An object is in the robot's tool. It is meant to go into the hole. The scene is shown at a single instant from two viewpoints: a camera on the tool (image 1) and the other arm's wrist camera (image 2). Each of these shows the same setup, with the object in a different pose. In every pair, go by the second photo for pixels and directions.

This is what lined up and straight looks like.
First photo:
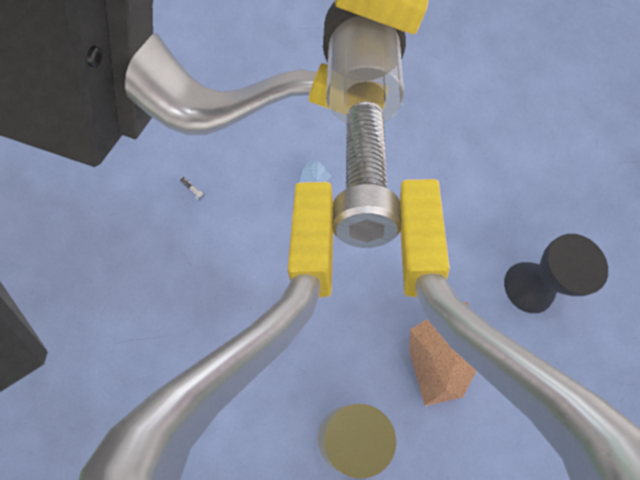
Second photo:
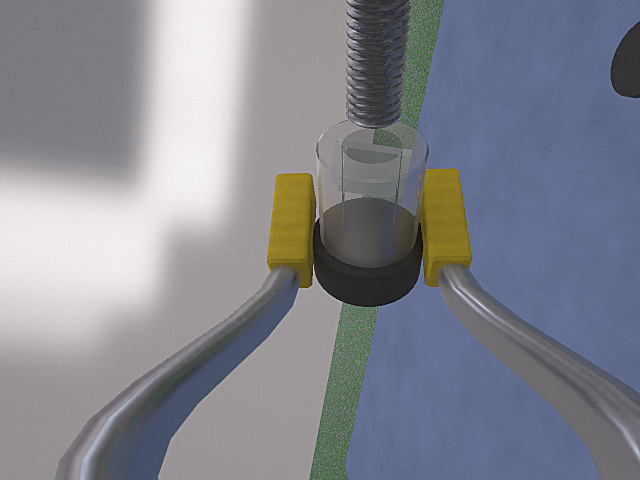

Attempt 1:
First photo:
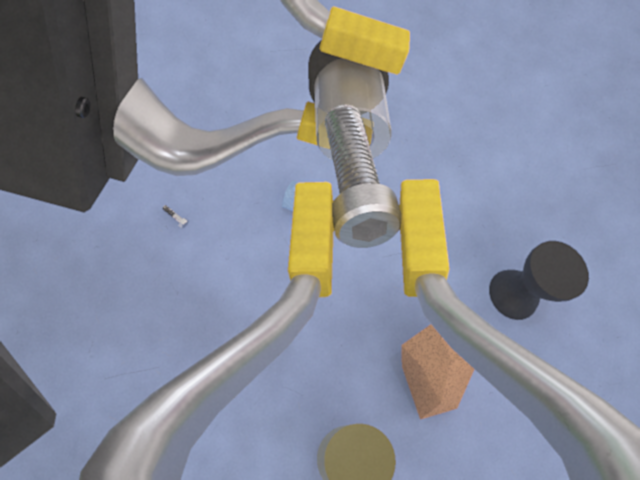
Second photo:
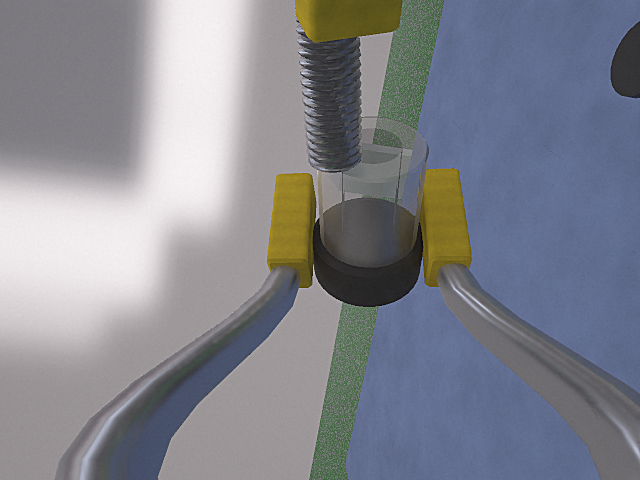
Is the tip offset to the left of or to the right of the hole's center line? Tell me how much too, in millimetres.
Left, 5.5 mm
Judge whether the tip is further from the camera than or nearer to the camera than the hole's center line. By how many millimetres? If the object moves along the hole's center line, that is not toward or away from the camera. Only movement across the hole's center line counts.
Nearer, 4.3 mm
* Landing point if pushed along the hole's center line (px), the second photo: (334, 162)

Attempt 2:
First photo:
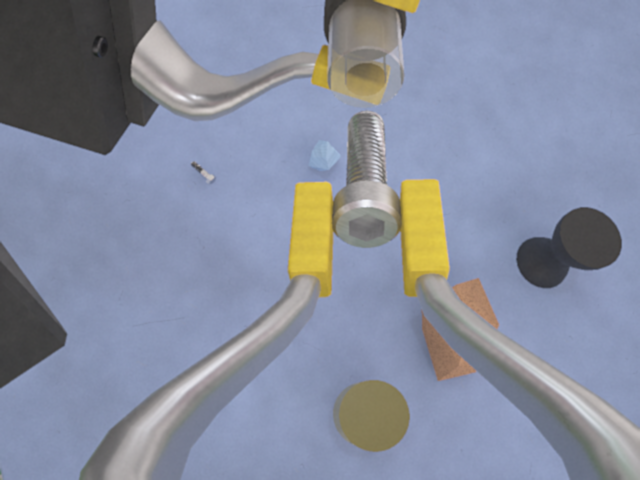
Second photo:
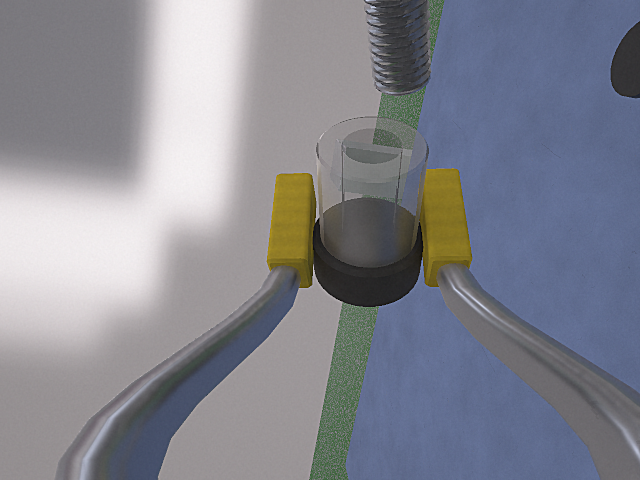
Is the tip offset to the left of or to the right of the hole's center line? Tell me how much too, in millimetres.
Right, 3.6 mm
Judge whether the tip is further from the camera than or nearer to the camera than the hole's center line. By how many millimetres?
Further, 1.3 mm
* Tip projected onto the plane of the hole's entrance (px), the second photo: (396, 141)
